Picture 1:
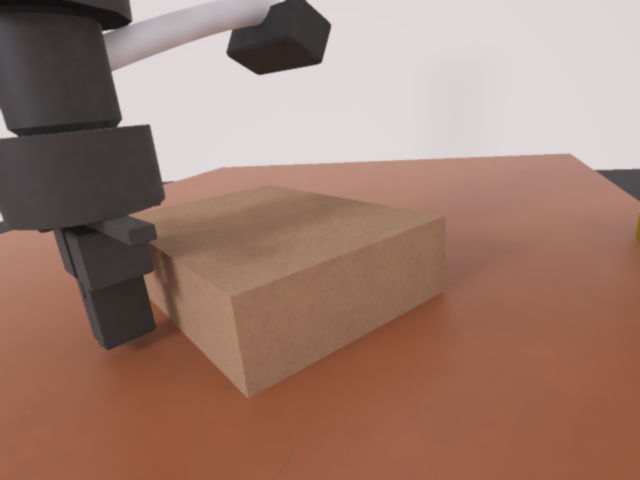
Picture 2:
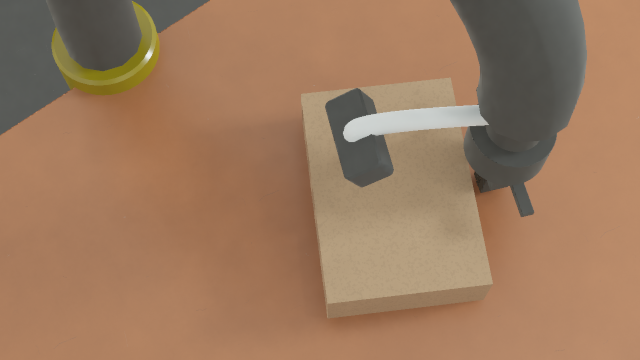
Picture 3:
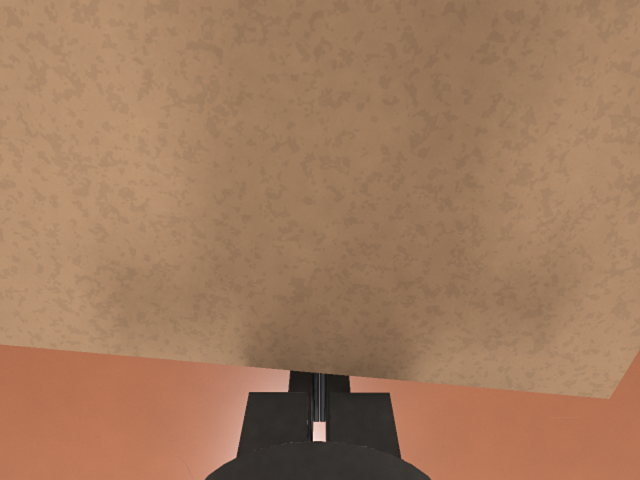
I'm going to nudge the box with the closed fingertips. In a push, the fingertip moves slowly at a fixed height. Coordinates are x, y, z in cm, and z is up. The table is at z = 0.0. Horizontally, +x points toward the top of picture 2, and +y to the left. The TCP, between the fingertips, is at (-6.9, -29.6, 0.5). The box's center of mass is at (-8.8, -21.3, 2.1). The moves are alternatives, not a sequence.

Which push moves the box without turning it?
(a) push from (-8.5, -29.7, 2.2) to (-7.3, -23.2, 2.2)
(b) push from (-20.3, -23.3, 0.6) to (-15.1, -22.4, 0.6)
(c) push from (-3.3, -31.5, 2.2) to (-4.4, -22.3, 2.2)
(b)

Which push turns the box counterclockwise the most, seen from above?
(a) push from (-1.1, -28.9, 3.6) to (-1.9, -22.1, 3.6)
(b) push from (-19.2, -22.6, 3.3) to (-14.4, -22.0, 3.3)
(a)

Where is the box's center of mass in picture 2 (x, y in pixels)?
(390, 195)

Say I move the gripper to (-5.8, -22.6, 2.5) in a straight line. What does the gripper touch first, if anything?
The box

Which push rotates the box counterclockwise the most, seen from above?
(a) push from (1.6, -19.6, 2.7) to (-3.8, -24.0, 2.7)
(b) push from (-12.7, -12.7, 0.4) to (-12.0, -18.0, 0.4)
(b)

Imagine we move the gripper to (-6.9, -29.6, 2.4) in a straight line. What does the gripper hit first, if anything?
Nothing
